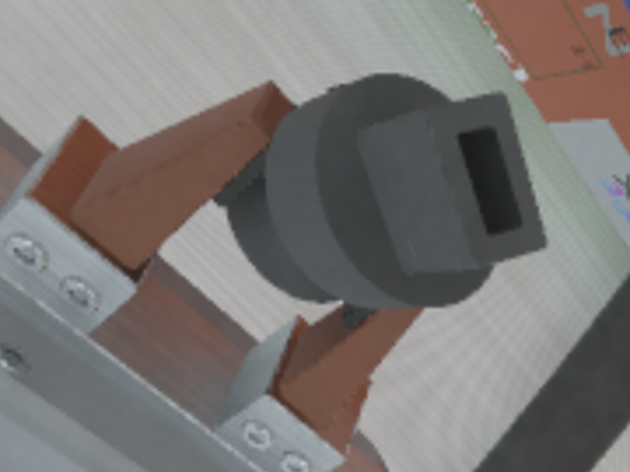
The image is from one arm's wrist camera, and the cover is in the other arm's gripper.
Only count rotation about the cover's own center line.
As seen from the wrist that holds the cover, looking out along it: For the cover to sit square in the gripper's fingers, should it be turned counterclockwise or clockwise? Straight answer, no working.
Clockwise
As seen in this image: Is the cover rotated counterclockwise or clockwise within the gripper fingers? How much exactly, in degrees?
Clockwise, 30°
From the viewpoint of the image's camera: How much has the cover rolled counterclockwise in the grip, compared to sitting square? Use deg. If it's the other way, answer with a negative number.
-30
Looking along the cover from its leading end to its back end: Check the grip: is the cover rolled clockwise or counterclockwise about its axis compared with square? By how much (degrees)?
Clockwise, 30°
